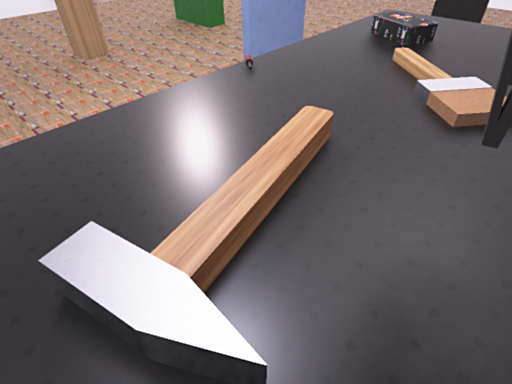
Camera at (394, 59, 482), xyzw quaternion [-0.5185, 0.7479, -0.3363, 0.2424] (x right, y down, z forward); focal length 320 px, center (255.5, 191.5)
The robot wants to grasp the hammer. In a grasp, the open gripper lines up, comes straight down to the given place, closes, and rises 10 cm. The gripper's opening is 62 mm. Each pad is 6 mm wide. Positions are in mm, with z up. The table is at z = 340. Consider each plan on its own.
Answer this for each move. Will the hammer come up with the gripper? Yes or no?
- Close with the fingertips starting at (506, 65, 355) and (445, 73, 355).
No
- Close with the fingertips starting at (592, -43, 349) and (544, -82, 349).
No
